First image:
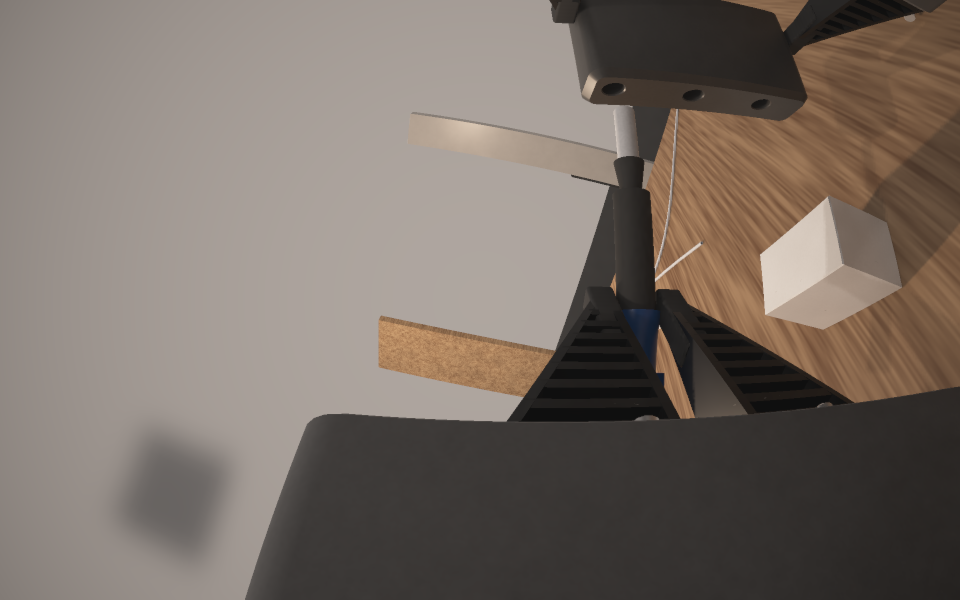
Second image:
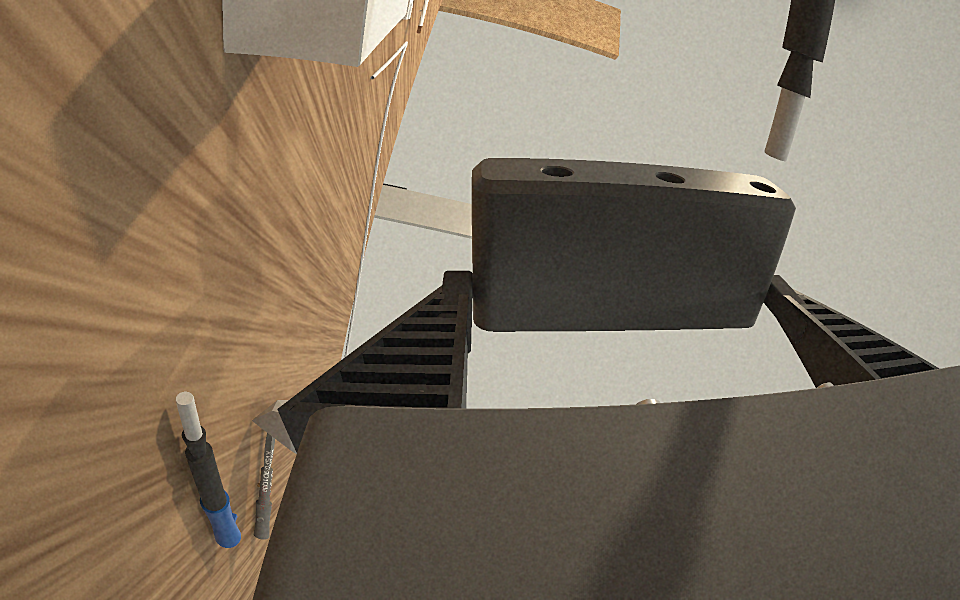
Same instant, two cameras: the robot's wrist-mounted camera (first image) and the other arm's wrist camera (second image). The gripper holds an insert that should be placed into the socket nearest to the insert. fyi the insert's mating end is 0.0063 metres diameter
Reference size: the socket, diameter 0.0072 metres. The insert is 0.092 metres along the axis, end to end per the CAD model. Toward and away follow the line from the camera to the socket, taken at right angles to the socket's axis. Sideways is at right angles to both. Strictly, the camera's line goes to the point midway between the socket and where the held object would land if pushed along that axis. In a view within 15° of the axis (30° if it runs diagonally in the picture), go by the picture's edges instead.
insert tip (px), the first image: (623, 110)
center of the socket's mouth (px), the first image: (613, 89)
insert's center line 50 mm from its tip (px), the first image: (635, 274)
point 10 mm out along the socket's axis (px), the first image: (618, 116)
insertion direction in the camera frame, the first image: [-0.05, -0.99, 0.11]
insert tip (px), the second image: (775, 156)
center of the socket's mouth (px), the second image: (763, 187)
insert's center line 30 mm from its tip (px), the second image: (804, 44)
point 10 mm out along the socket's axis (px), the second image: (771, 151)
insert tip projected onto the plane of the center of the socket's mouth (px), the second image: (766, 191)
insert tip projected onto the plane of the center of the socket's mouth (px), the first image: (618, 84)

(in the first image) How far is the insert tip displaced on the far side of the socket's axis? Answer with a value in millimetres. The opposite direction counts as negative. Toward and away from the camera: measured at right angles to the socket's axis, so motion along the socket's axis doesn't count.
-2.6

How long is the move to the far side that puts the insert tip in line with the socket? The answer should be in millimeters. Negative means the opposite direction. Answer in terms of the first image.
2.6

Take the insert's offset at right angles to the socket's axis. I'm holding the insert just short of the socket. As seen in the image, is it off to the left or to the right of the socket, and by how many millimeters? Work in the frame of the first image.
To the right, 1.8 mm

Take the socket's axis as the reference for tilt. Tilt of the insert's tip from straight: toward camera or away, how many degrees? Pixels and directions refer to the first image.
Away, 3°

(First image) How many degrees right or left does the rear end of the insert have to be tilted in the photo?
4° right.

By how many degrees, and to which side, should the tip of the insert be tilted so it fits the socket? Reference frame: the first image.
4° to the left
